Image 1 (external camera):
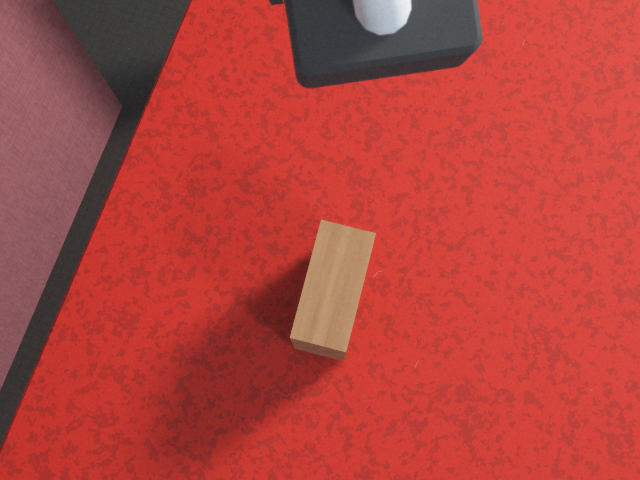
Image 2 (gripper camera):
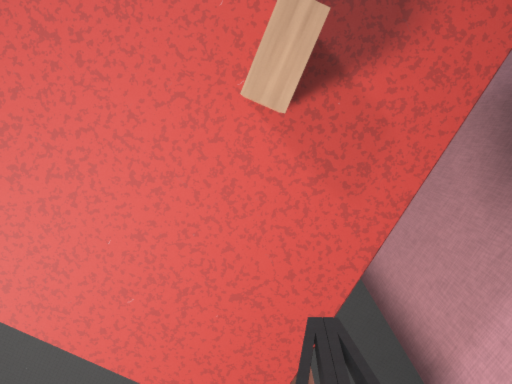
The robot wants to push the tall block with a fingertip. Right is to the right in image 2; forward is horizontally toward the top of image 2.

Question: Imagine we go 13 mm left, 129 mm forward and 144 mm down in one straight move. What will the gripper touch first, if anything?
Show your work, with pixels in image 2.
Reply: Path of the gripper's tip: (322, 321) to (270, 12)
Height above the table: 181 mm to 37 mm
After 157 mm, a finger hits the tall block at (281, 49).
Answer: The tall block
